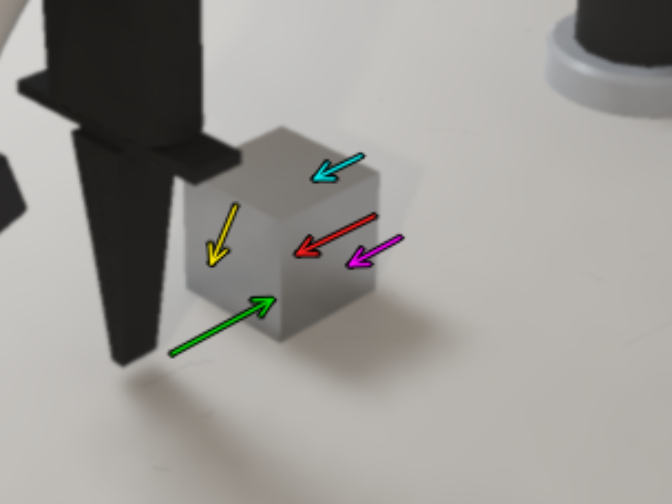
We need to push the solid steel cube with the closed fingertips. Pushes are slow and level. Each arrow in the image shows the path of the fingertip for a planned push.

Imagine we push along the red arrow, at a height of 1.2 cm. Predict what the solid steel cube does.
It slides along with almost no turn.
